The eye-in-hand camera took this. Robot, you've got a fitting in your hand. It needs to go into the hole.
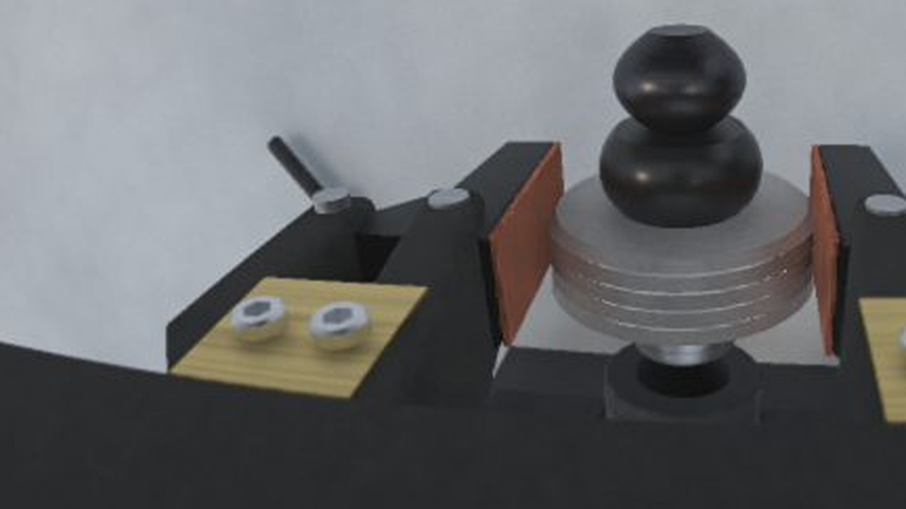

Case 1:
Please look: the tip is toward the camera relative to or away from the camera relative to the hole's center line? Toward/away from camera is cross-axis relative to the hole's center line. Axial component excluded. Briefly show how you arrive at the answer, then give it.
Tip at (685, 338), hole at (683, 371)
Gap along the axis ≈ 12.0 mm
Pushed straight in, it lands at (683, 404)
Its miss has a component of 33.2 px toward the camera
Scale that way ≈ 3.49 px/mm
Offset = 33.2 / 3.49 = 9.5 mm
Answer: Toward
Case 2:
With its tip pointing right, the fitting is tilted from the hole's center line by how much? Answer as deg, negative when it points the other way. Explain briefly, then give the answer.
Tip at (685, 338)
30 mm back along its center line: (680, 142)
If it were straight, that would be at (690, 140)
The difference has a component of 9.6 px left
At about 7.61 px/mm, that's 9.6 / 7.61 = 1.3 mm
Its back end leans asin(1.3 / 30) = 2° that way, so its tip points right
Answer: 2
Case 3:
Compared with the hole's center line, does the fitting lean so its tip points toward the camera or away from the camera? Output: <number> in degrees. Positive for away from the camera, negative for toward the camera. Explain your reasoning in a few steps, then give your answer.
If it were straight, the fitting would be seen about 59° from end-on
It's seen about 57° from end-on
Its back end leans 59 - 57 = 2° toward the camera, so its tip points away from the camera
Answer: 2
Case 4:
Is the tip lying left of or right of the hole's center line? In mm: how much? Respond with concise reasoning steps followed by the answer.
Tip at (685, 338), hole at (683, 371)
Gap along the axis ≈ 12.0 mm
Pushed straight in, it lands at (683, 404)
Its miss has a component of 1.1 px right
Scale that way ≈ 6.31 px/mm
Offset = 1.1 / 6.31 = 0.2 mm
Answer: 0.2 mm right
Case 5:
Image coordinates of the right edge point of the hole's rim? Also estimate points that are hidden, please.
(731, 372)
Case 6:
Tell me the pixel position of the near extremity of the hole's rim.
(682, 398)
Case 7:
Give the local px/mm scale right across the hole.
6.1
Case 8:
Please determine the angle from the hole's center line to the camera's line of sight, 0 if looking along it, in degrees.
57
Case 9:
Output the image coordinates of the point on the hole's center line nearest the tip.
(684, 307)
